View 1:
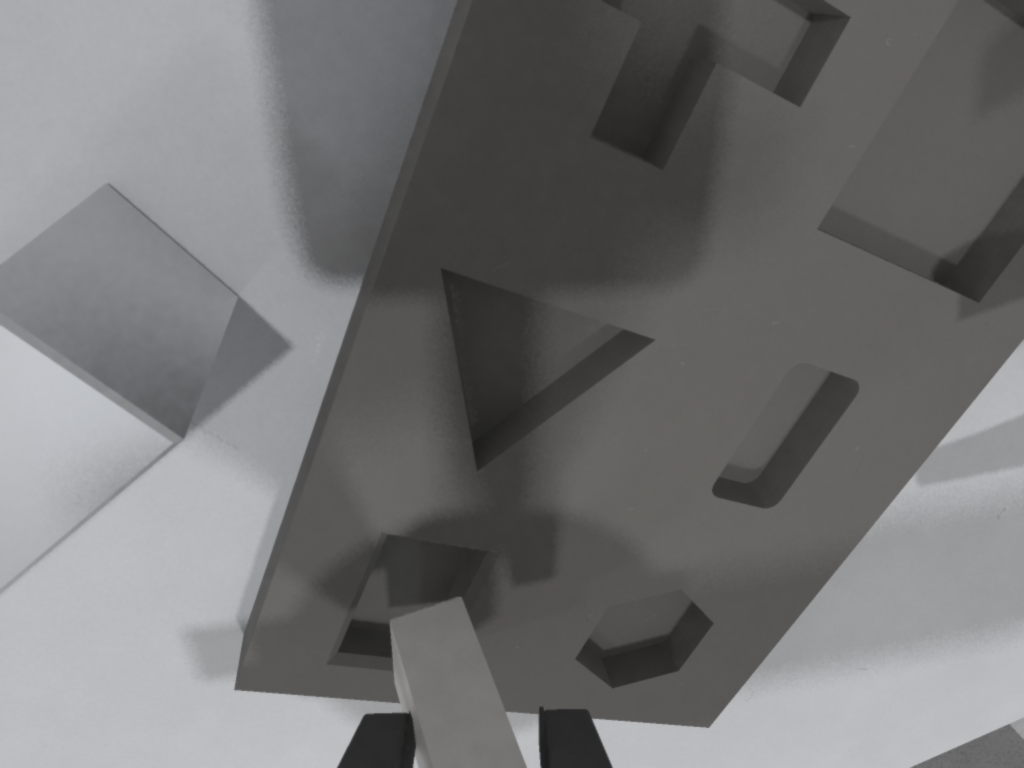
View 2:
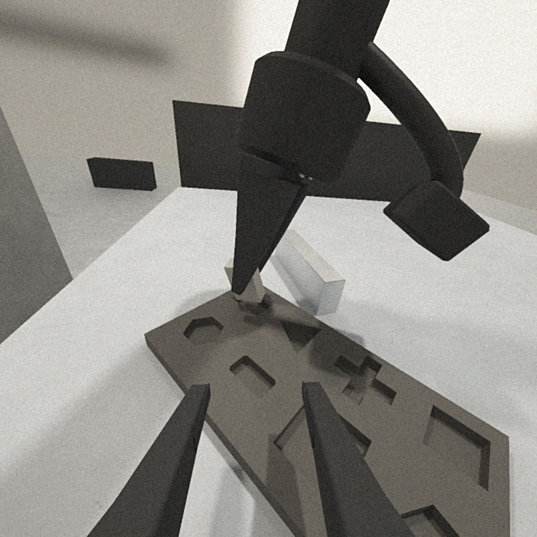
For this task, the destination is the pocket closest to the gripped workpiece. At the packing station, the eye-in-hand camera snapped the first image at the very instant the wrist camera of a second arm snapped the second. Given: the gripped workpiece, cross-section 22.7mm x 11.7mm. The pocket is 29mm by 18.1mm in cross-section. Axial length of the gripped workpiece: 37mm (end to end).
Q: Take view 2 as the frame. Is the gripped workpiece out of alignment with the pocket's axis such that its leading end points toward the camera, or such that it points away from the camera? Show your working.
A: Leading end at (250, 296)
10 mm back along its center line: (248, 288)
If it were straight, that would be at (251, 287)
The difference has a component of 0.7 px toward the camera
At about 0.71 px/mm, that's 0.7 / 0.71 = 1.0 mm
Its rear end leans asin(1.0 / 10) = 6° that way, so its leading end points away from the camera
So: Away
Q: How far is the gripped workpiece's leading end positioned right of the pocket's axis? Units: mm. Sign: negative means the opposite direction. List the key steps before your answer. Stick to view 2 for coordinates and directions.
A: Leading end at (250, 296), pocket at (252, 301)
Gap along the axis ≈ 6.1 mm
Pushed straight in, it lands at (250, 302)
Its miss has a component of 1.7 px left
Scale that way ≈ 1.14 px/mm
Offset = 1.7 / 1.14 = 1.5 mm
So: -1.5
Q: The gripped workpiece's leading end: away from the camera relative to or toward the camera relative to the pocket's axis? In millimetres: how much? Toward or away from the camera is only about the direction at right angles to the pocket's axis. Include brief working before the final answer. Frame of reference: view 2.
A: View 2: leading end at (250, 296), pocket at (252, 301)
View 1: leading end at (425, 639), pocket at (411, 609)
Let g be the gap along the axis, d the offset away from view 2's camera, and s the offset to the right in view 2
s ≈ -1.5 mm
In view 2 it looks 3.8 mm out along the axis: 0.77 g + 0.64 d = 3.8
In view 1 it looks 1.9 mm across the axis (right is positive): -0.93 d - 0.36 s = 1.9
Solving: g = 6.2 mm, d = -1.5 mm
So: Toward, 1.5 mm
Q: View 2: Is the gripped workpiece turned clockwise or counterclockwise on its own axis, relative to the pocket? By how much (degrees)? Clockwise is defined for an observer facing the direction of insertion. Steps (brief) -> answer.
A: Across its leading end, its midline runs from (239, 295) to (262, 298)
Matched to the pocket, that would run from (242, 292) to (259, 301)
So it's rolled about 22° counterclockwise
So: Counterclockwise, 22 degrees
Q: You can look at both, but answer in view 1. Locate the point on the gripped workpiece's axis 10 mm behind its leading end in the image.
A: (444, 696)
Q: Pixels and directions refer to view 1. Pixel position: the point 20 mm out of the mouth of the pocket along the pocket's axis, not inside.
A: (421, 713)
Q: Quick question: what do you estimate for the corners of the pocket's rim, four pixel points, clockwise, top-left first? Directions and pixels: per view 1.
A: (388, 540), (489, 558), (431, 669), (337, 659)
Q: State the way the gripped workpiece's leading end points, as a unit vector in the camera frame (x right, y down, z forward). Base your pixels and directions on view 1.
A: [-0.38, -0.65, 0.66]
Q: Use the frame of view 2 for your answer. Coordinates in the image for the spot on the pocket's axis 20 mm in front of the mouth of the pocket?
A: (253, 282)
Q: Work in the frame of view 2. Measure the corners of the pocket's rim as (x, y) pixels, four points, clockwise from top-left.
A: (233, 297), (248, 289), (271, 304), (256, 314)
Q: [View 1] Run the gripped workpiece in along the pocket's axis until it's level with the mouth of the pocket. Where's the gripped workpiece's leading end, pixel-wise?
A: (422, 611)
